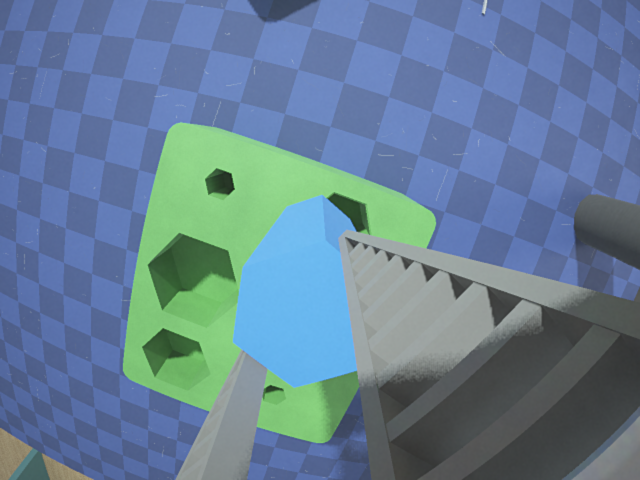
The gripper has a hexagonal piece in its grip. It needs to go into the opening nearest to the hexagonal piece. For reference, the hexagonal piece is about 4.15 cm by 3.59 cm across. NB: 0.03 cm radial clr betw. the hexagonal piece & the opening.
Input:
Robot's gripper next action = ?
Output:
Swing the hexagonal piece's rear end 2.8° toward the bottom of the picture, pivoting on its tip. Roll it 21.4° anticlockwise, as seen from its rear end. Shift the hexagonal piece 15.4 mm to the right and 2.7 mm toward the bottom of the picture. Then guide it straight in.
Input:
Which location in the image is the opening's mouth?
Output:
(339, 226)
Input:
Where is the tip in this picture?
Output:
(314, 230)
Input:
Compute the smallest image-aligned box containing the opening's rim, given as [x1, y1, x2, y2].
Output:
[308, 195, 369, 256]
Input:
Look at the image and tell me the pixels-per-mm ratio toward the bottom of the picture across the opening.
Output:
1.5
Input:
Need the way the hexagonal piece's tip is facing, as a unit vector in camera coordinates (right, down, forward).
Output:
[0.00, -0.21, 0.98]
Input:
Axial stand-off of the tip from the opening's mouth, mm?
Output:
Hard to tell when looking along the axis: probably 15 to 39 mm. A look from the side would settle it.
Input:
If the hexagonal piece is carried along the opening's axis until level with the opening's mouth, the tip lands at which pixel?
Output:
(315, 222)
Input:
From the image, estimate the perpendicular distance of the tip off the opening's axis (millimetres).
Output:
15.6 mm
